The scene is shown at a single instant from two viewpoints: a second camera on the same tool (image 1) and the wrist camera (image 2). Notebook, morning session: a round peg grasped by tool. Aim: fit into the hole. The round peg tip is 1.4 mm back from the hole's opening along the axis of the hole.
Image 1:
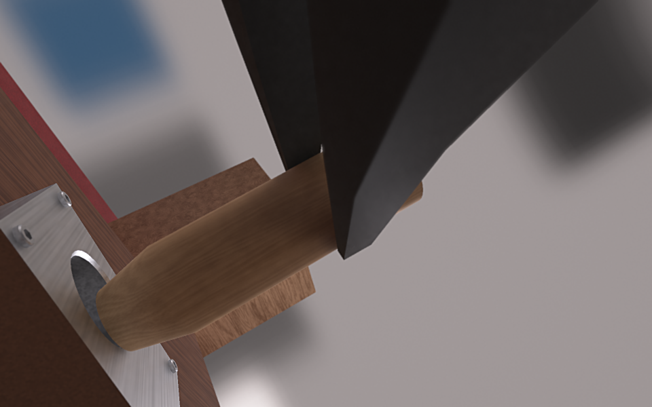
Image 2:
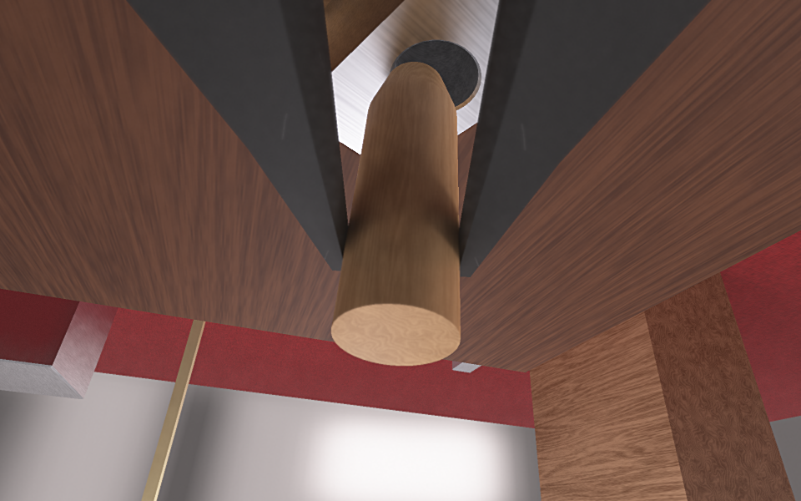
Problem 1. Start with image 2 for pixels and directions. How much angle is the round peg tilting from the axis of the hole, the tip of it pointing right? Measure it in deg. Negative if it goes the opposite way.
1
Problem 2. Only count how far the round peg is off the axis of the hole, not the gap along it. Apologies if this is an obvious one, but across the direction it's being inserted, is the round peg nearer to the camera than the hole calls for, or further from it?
further
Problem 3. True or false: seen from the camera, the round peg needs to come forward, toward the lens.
True
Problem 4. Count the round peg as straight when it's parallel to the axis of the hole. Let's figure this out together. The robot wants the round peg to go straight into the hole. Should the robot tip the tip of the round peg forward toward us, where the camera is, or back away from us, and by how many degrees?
Forward toward us, 7 degrees.
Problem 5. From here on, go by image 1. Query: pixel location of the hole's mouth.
(103, 298)
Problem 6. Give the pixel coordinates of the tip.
(118, 319)
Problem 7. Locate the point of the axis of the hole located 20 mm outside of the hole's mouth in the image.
(165, 267)
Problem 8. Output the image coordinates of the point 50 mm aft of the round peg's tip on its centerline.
(262, 237)
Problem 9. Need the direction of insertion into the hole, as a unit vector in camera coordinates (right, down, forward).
[-0.86, 0.44, -0.27]
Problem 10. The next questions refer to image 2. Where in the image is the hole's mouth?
(435, 80)
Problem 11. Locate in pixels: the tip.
(414, 88)
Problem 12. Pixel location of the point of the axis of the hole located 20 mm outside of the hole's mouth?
(434, 119)
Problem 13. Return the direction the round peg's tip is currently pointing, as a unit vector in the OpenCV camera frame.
[0.06, -0.79, 0.61]
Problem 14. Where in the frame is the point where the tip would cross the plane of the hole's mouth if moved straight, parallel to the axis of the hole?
(414, 85)
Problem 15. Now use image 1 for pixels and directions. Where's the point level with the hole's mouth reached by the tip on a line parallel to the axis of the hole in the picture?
(114, 321)
